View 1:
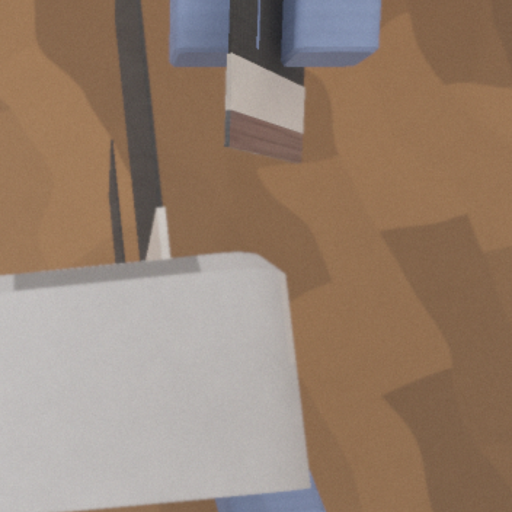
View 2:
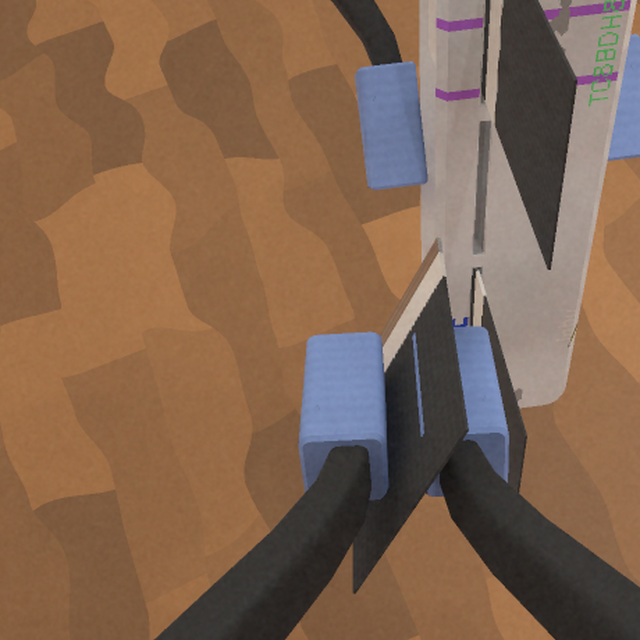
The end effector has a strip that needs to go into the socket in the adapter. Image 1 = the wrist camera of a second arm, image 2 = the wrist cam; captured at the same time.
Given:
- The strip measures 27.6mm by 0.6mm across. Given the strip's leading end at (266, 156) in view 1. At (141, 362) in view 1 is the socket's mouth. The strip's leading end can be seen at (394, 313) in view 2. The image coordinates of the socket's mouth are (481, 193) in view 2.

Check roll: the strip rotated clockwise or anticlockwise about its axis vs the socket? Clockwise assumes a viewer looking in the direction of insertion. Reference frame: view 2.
Clockwise
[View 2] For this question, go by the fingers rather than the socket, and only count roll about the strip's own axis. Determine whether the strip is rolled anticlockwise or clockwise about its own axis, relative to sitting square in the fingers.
Clockwise
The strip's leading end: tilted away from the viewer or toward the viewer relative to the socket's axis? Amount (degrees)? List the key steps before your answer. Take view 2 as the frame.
If it were straight, the strip would be seen about 49° from end-on
It's seen about 34° from end-on
Its tail end leans 49 - 34 = 15° toward the viewer, so its leading end points away from the viewer
Final answer: Away, 15 deg
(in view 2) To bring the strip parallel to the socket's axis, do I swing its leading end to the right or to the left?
Left
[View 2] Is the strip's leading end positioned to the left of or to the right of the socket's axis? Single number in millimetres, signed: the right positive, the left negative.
-17.5
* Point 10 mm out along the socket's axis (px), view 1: (133, 283)
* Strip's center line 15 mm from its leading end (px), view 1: (271, 29)
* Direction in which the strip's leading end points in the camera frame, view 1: [0.00, 0.99, 0.16]
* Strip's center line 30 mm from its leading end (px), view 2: (403, 457)
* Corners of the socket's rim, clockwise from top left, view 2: (480, 123), (491, 121), (483, 254), (473, 256)
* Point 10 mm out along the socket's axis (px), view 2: (495, 235)
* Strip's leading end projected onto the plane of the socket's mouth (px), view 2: (373, 203)
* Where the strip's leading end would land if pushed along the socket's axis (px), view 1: (289, 347)
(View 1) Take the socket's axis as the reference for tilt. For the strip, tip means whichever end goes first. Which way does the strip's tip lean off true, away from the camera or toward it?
Away
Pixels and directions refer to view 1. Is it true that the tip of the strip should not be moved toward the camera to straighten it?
No
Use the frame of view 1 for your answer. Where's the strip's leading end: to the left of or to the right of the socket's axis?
Right
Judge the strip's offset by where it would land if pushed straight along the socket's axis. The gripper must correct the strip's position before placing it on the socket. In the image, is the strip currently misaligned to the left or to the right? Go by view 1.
To the right
